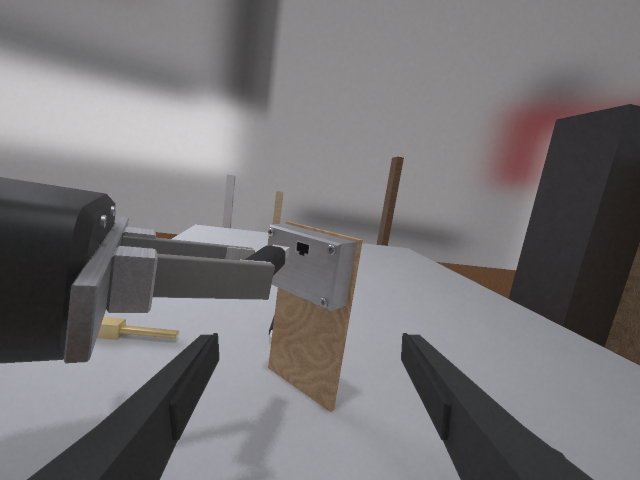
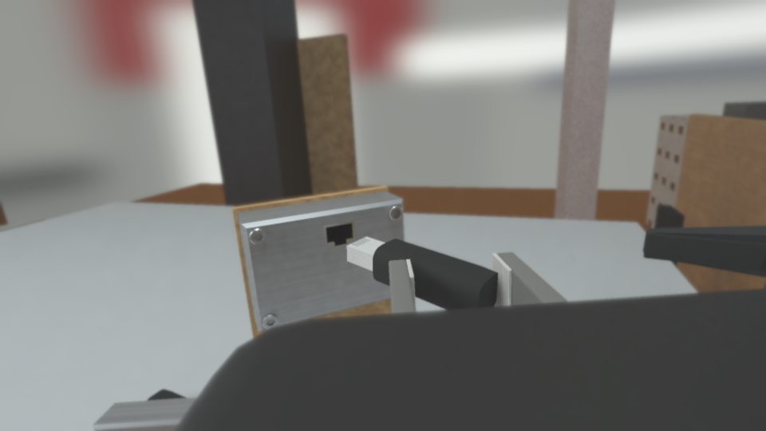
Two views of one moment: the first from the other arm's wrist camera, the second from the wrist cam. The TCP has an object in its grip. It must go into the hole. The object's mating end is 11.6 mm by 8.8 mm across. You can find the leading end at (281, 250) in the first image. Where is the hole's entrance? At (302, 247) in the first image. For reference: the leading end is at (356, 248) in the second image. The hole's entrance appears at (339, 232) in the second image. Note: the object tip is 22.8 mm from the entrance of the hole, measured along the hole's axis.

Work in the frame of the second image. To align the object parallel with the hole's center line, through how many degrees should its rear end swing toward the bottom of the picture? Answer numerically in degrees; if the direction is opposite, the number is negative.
-4
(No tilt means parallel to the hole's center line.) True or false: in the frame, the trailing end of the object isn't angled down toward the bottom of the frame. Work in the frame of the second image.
False
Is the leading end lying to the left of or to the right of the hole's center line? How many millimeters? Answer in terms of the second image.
0.1 mm left
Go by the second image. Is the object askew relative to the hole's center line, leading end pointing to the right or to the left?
left
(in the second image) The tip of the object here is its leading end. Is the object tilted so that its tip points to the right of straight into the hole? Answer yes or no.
no
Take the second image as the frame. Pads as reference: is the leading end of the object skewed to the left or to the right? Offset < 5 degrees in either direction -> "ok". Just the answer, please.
left
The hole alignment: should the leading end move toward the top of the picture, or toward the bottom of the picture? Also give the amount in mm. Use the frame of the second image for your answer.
0.1 mm up
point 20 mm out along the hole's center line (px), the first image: (284, 249)
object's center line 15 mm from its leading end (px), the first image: (273, 256)
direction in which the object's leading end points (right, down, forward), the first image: [0.24, -0.23, 0.94]
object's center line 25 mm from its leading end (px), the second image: (407, 266)
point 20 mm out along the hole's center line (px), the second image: (354, 246)
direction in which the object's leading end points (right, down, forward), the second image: [-0.77, -0.22, 0.60]
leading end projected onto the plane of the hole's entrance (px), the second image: (339, 233)
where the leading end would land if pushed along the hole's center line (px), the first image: (302, 248)
